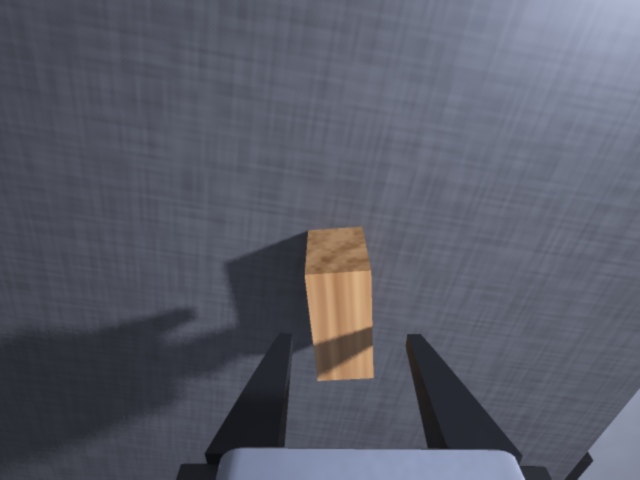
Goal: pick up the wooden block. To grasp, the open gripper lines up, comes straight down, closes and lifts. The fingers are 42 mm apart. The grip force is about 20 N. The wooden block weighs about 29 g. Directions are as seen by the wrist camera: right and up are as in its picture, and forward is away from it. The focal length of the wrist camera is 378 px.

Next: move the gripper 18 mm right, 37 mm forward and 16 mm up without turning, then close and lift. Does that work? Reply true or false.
false

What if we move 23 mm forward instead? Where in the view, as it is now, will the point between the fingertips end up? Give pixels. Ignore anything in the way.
(345, 325)

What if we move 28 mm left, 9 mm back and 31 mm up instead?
(269, 257)

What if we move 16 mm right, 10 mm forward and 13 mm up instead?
(387, 299)

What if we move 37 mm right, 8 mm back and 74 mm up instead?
(457, 133)
